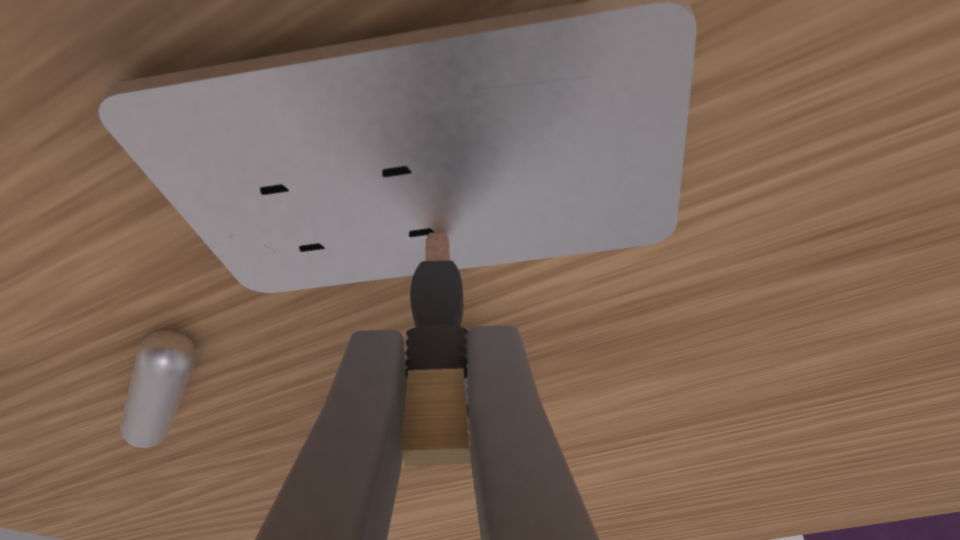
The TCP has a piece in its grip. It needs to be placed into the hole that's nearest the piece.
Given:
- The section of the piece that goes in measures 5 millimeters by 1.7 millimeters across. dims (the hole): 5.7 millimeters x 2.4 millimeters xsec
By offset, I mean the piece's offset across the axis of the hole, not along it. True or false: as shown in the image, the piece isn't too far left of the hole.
True
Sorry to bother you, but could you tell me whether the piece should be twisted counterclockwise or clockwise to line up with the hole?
Counterclockwise
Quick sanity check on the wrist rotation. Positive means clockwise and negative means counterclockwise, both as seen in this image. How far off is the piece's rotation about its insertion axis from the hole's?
9°
